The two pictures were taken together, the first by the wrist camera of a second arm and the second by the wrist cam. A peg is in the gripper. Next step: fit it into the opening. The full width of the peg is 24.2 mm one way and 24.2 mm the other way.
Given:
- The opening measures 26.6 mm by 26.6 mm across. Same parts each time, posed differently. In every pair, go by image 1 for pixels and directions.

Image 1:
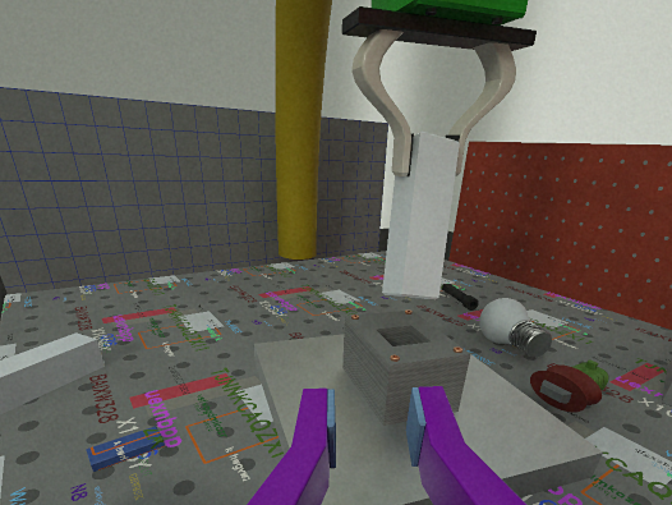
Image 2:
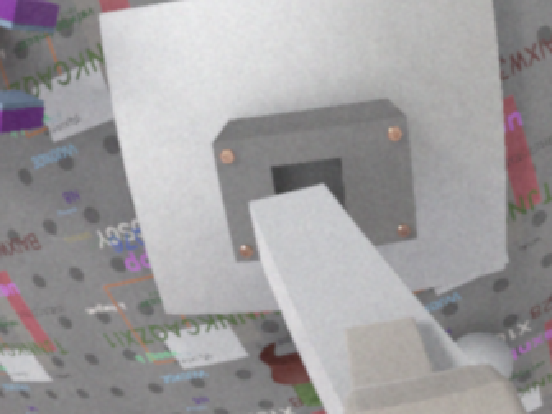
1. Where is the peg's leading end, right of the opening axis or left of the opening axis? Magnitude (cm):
right, 0.13 cm
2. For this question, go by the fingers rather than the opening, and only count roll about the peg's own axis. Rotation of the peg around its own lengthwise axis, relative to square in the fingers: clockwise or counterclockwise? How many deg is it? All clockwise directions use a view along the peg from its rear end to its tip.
counterclockwise, 2°
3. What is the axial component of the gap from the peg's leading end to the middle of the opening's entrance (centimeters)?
2.75 cm

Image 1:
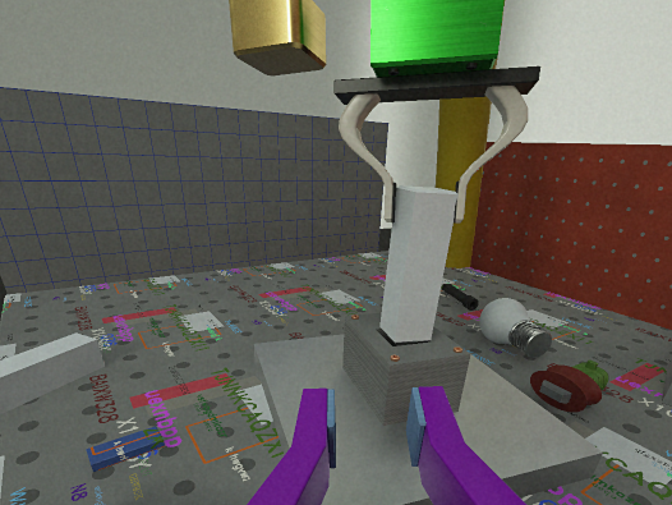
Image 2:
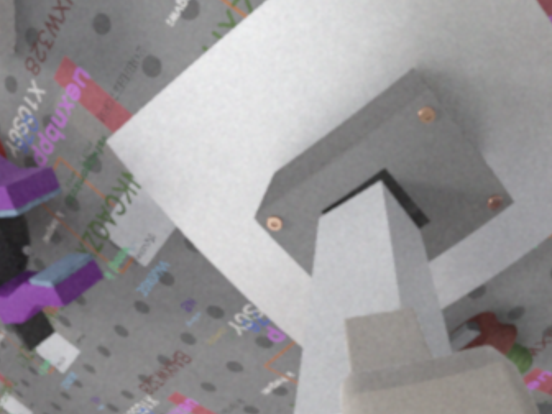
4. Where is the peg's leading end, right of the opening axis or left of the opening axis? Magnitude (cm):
right, 0.11 cm
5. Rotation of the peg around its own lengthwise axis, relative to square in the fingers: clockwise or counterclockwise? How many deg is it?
counterclockwise, 28°
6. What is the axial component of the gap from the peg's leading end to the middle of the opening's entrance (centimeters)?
0.16 cm

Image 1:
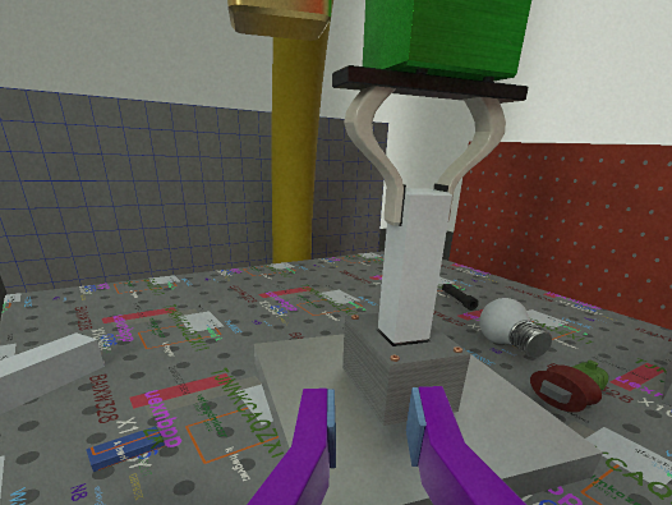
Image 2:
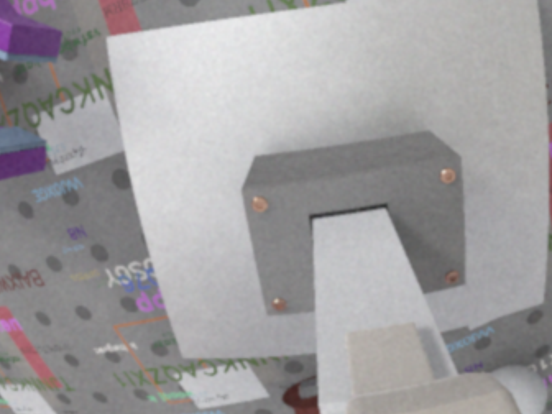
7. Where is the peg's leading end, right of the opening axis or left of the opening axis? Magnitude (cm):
0.00 cm
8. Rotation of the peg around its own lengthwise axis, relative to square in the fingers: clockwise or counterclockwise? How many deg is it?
0°
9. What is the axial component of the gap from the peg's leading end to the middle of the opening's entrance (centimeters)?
0.05 cm

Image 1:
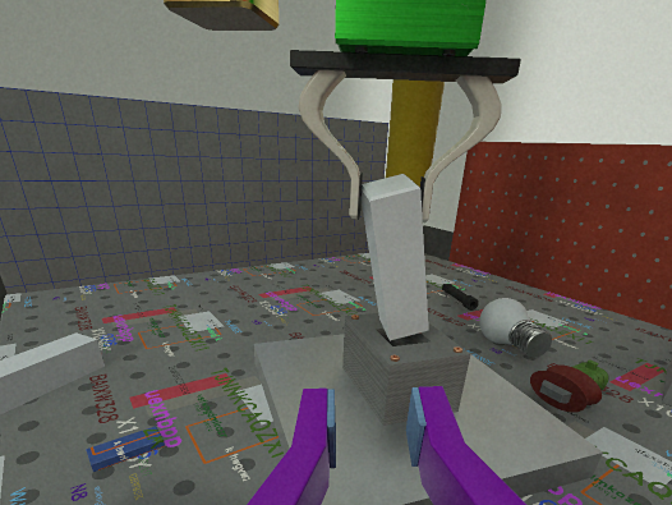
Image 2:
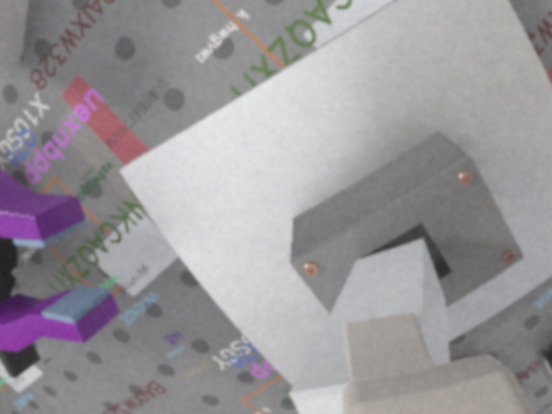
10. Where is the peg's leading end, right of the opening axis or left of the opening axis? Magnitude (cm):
left, 0.02 cm
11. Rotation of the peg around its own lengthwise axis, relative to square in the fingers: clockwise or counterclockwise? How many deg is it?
counterclockwise, 15°
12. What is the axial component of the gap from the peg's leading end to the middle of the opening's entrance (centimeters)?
0.78 cm

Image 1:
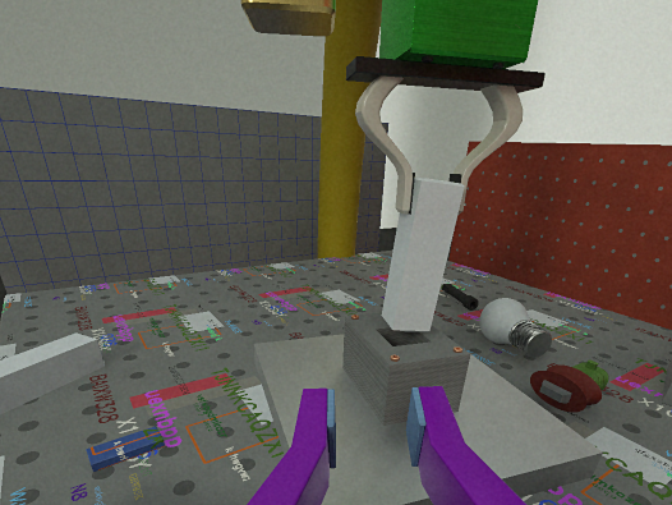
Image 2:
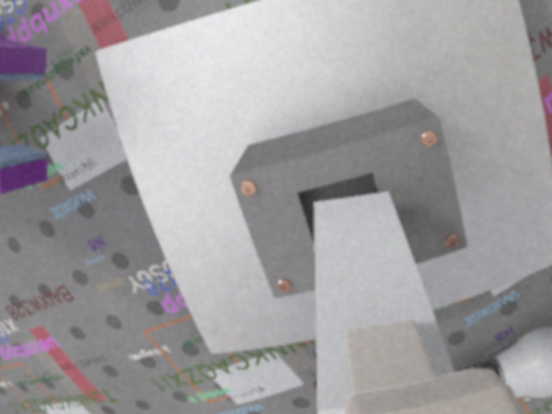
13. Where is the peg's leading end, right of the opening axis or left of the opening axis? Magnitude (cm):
right, 0.04 cm
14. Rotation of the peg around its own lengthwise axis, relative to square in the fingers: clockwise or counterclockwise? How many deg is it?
0°
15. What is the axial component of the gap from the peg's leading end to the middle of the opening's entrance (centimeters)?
0.59 cm

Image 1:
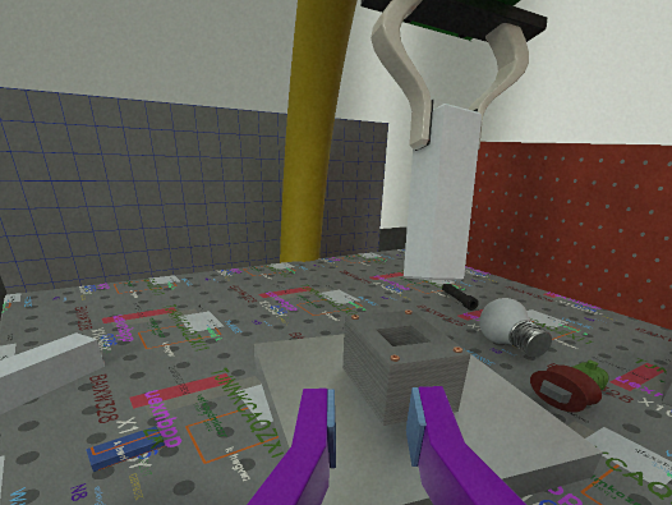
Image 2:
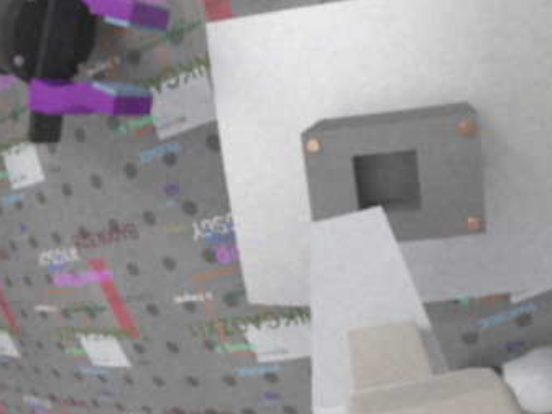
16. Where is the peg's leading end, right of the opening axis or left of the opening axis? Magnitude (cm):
right, 1.33 cm
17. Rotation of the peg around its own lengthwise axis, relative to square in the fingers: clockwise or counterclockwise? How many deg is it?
counterclockwise, 6°
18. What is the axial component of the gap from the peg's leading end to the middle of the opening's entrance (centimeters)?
3.86 cm
